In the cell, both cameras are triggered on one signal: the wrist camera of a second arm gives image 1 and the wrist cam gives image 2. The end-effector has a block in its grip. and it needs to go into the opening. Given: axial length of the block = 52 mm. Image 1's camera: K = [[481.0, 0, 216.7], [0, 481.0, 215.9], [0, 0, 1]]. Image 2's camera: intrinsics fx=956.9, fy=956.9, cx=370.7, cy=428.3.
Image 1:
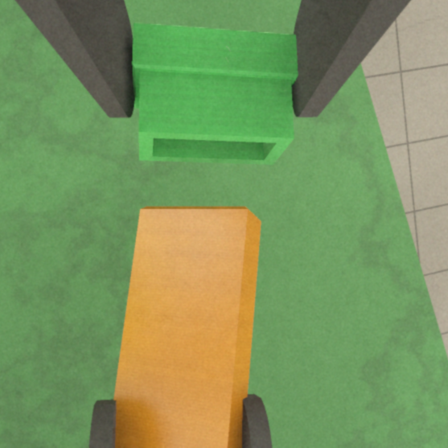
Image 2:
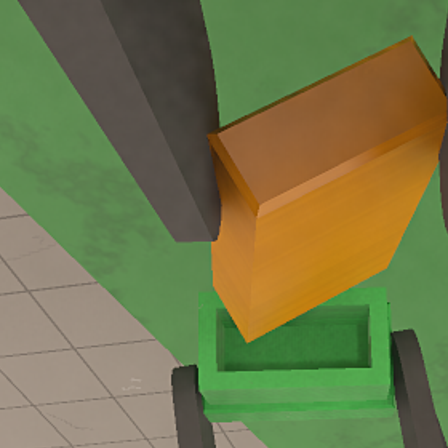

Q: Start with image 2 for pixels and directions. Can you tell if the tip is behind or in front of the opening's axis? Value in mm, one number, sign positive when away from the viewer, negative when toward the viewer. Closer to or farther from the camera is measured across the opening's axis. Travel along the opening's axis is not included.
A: 6.0
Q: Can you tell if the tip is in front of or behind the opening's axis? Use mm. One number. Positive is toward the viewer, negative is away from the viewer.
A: -6.0
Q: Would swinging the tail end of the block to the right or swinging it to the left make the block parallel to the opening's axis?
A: Left
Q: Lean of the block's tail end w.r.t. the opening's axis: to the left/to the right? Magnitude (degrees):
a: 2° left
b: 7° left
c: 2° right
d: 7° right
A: d
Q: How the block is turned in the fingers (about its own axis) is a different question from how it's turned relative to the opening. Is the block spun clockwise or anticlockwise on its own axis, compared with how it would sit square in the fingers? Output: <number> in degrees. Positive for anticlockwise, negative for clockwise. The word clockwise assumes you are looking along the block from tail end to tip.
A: 29
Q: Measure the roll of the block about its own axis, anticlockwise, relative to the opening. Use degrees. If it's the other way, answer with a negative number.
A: 29
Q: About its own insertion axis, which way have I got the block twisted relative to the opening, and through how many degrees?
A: Counterclockwise, through 29 degrees.
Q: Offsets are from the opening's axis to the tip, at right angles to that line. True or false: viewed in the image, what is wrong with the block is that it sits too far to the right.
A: True
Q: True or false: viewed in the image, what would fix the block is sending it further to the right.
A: False
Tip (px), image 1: (201,211)
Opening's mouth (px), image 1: (212,149)
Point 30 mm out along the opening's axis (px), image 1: (214,285)
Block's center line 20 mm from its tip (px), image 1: (191,299)
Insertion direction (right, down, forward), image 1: [-0.02, -0.98, 0.22]
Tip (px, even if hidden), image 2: (301,278)
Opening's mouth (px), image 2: (293,337)
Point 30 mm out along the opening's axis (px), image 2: (283,282)
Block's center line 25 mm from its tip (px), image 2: (314,218)
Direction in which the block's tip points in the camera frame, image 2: [-0.15, 0.17, 0.97]
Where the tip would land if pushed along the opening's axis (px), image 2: (304,302)
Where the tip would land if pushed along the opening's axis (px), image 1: (200,159)
